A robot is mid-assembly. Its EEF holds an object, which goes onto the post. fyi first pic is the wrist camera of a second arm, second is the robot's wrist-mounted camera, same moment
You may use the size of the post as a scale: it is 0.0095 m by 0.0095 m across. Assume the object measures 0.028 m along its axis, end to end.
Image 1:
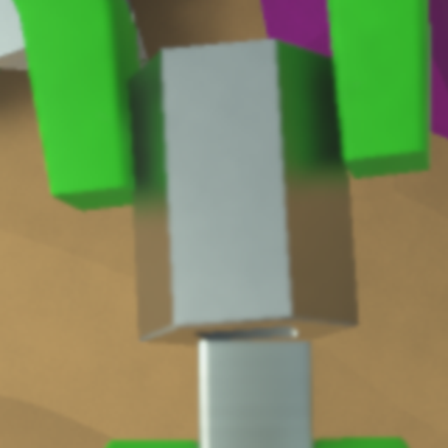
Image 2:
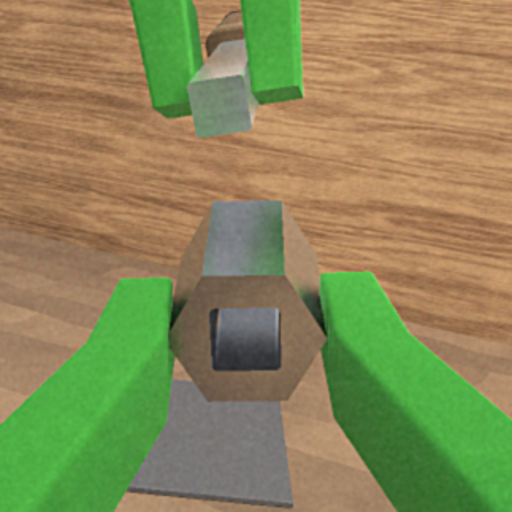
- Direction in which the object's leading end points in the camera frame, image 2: [0.03, -0.30, 0.95]

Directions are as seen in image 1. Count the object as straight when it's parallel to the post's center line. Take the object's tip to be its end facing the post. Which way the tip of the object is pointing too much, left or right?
It points too much to the right.

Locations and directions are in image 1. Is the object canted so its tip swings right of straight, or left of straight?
Right
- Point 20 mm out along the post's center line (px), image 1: [252, 114]

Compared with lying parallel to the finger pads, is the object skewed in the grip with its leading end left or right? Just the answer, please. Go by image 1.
Left

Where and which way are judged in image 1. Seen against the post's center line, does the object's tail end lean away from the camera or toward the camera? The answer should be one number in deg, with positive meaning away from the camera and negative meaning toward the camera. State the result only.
+5

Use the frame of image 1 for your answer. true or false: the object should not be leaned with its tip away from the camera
false
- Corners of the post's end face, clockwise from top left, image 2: [186, 82], [242, 74], [252, 130], [196, 138]
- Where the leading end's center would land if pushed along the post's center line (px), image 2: [249, 251]
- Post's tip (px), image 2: [219, 106]
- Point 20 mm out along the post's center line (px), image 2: [205, 134]
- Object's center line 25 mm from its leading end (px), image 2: [246, 329]
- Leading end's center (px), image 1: [247, 334]

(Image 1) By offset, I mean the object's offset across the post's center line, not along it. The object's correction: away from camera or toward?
Toward the camera.
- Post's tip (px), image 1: [255, 342]
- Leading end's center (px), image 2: [248, 254]
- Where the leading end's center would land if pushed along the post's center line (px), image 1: [247, 349]

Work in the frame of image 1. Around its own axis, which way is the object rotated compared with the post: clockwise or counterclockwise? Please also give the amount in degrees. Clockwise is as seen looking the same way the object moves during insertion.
Clockwise, 8 degrees

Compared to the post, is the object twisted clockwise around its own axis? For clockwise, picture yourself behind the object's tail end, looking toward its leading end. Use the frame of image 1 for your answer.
Yes
